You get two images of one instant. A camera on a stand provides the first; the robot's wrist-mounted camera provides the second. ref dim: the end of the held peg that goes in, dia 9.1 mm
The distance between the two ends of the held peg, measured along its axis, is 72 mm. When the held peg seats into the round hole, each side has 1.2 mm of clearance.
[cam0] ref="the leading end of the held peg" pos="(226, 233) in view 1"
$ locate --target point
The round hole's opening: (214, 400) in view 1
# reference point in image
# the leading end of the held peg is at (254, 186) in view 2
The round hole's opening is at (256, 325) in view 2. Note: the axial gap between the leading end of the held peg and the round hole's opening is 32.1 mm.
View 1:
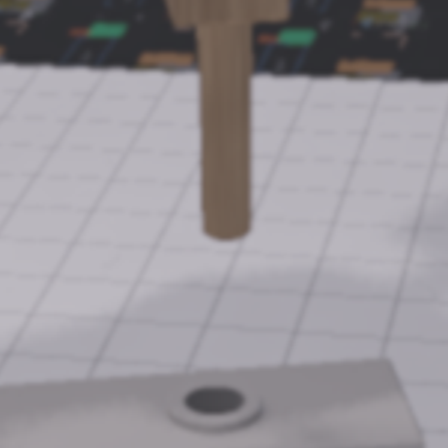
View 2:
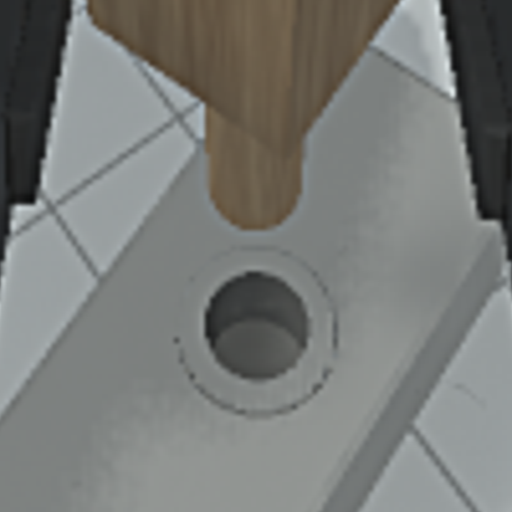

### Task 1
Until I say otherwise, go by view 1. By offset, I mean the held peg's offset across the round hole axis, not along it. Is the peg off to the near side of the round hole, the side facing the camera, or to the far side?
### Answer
far

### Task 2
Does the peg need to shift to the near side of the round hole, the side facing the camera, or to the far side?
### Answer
near

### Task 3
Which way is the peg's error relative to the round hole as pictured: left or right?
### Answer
Right

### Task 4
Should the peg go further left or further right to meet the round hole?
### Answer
left
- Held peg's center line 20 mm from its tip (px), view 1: (225, 126)
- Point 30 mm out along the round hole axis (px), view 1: (212, 250)
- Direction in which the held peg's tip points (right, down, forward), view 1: [0.04, 0.87, 0.49]
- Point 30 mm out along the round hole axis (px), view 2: (257, 232)
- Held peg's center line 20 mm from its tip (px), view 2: (254, 106)
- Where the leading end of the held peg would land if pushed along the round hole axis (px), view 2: (254, 290)
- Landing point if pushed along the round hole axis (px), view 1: (228, 393)
